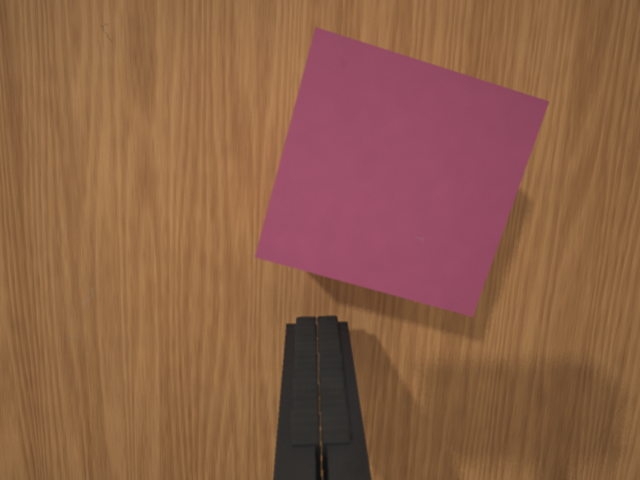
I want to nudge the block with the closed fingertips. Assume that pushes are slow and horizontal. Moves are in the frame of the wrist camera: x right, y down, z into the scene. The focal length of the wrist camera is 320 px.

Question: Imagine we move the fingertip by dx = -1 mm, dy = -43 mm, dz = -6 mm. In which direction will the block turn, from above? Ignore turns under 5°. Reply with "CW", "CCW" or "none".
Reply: CW

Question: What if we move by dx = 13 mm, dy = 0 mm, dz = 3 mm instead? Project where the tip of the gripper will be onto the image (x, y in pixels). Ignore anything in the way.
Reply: (351, 340)
